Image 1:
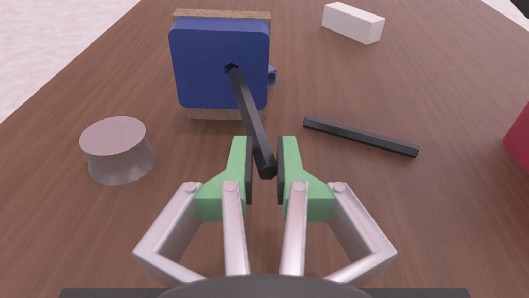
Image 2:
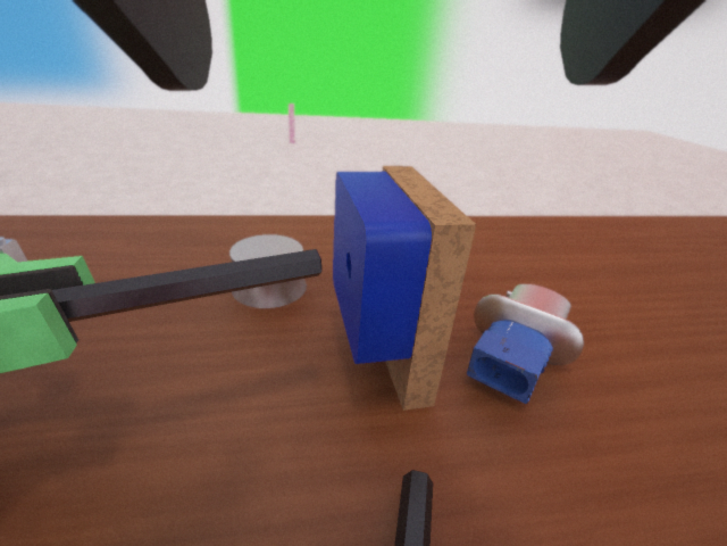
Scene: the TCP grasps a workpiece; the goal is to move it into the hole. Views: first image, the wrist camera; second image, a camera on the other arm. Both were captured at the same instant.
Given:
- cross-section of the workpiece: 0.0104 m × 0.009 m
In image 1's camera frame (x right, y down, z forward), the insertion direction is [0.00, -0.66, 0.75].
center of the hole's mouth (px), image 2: (348, 265)
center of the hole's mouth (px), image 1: (231, 70)
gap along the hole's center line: 12 mm
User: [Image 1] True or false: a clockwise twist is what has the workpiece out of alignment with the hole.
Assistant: False
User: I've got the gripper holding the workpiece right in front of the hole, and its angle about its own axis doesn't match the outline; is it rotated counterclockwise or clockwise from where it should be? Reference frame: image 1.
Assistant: It's rotated 14° counterclockwise from where it should be.
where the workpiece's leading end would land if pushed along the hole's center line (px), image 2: (350, 260)
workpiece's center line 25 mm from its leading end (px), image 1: (242, 94)
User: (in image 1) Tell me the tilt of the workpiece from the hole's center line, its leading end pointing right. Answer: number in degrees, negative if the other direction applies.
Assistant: -13
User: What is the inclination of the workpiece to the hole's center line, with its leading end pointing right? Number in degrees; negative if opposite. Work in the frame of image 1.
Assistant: -13
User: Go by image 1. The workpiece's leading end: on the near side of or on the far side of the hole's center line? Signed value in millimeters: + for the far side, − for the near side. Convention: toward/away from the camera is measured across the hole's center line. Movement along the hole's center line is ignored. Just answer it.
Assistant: -5
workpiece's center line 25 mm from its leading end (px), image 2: (249, 274)
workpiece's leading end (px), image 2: (318, 262)
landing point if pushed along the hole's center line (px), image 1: (236, 65)
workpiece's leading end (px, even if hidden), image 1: (235, 73)
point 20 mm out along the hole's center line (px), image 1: (229, 85)
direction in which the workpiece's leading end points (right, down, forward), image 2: [0.90, -0.17, 0.39]
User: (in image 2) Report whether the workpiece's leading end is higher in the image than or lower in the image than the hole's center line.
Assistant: higher
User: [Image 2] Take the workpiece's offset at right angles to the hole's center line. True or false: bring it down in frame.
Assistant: True
